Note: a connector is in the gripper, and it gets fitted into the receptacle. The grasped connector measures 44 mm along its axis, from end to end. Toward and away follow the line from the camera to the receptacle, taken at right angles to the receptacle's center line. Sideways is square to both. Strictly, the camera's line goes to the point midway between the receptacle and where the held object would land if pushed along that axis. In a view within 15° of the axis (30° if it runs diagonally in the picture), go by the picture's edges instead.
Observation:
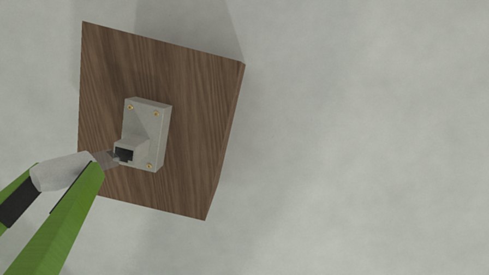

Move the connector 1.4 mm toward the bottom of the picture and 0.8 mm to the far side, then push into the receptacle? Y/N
No. Tilt the connector's rear end 15° toward the bottom of the picture and 26° to the near side, pivoting on its leading end. Twist it 13° counterclockwise, as seen from its rear end. Then make that move, and push it straight in.
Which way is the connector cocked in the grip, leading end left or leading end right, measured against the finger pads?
right
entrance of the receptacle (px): [123, 153]
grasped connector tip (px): [114, 157]
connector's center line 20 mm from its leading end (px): [83, 166]
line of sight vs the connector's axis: 65°
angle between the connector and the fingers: 38°
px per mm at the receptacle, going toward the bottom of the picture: 1.4
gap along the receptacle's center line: 11.0 mm
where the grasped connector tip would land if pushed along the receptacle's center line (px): [123, 151]
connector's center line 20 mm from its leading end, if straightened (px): [95, 168]
